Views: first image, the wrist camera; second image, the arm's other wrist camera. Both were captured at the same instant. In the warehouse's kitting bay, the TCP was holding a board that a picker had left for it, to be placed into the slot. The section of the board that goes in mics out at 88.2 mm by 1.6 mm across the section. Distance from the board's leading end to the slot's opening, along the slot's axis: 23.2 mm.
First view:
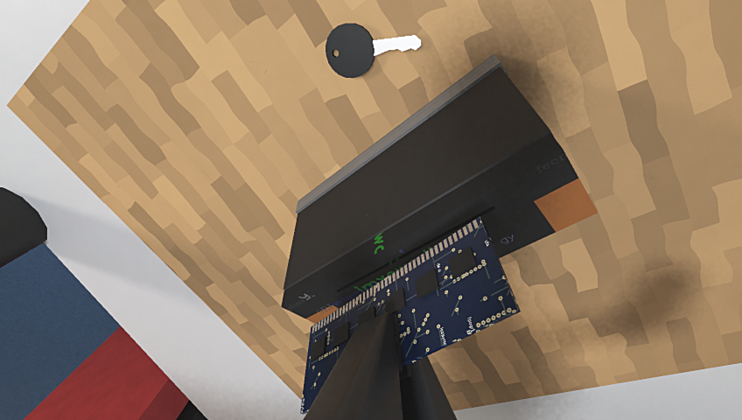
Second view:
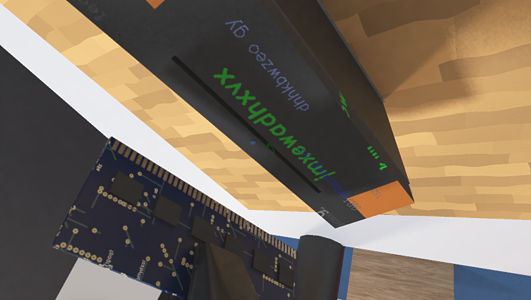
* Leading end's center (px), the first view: (383, 280)
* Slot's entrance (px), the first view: (406, 254)
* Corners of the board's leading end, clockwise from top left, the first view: (314, 324), (474, 219), (476, 221), (316, 325)
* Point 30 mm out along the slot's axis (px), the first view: (413, 314)
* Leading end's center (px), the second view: (220, 204)
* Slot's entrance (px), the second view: (260, 138)
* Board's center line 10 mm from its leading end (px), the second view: (215, 229)
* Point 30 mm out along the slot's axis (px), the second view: (258, 204)
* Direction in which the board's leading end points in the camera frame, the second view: [0.08, -0.73, 0.68]
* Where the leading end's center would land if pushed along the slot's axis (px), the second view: (226, 156)
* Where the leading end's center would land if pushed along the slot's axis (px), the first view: (380, 235)

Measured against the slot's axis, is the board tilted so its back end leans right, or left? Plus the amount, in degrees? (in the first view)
0 degrees

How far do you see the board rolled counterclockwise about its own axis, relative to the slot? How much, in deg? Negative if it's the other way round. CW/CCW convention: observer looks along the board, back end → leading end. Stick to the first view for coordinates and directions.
5

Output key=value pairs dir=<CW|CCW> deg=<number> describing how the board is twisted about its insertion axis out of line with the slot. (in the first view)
dir=CCW deg=5

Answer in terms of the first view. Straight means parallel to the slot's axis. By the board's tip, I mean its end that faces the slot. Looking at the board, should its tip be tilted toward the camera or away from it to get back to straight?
toward

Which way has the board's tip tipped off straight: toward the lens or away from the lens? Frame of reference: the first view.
Away from the lens, by 3°.

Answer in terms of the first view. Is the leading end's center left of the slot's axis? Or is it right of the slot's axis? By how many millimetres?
Left, 10.3 mm

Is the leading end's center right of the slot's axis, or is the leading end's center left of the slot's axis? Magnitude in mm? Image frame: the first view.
Left, 10.3 mm

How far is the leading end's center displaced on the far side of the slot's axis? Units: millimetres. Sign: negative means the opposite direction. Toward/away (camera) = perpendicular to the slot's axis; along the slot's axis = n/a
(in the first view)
-14.5

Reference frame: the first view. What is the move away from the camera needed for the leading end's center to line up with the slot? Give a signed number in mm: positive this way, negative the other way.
14.5

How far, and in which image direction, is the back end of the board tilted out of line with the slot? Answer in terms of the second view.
3° to the left
